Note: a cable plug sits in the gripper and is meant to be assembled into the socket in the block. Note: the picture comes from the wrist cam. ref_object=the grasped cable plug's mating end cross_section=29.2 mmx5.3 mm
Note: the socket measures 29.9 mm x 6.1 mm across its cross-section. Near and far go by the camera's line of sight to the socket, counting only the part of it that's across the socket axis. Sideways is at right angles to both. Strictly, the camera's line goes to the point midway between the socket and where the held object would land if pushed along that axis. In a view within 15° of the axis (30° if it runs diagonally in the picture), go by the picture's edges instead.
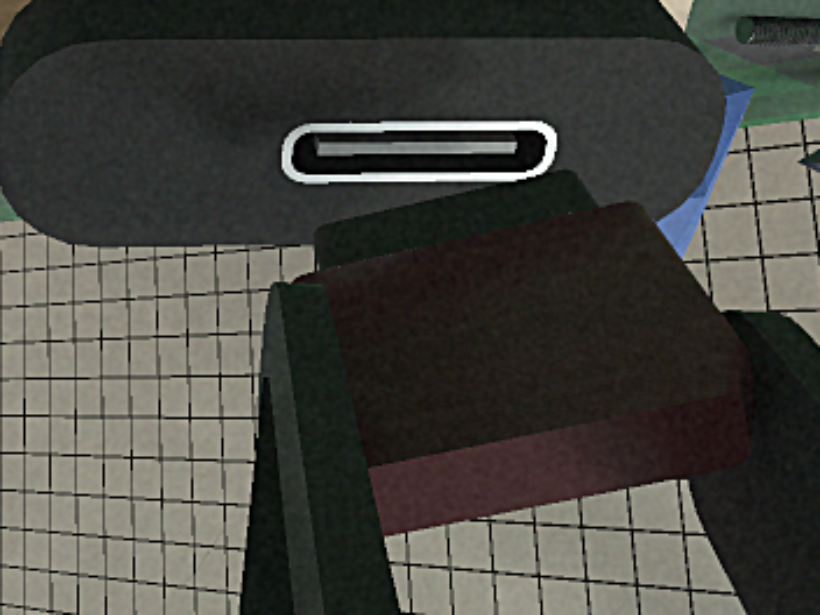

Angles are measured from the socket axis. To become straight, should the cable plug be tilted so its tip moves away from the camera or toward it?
It should be tilted so its tip moves toward the camera.
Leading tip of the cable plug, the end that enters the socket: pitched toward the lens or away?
Away
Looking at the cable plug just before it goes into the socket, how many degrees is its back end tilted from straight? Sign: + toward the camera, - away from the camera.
+13°
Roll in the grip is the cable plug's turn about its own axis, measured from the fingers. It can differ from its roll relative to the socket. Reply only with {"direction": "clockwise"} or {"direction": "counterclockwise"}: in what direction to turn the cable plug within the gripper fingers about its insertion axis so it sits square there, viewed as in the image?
{"direction": "clockwise"}
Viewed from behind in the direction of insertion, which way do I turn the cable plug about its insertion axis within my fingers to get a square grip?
Clockwise
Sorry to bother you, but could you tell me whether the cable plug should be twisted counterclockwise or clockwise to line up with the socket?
Clockwise
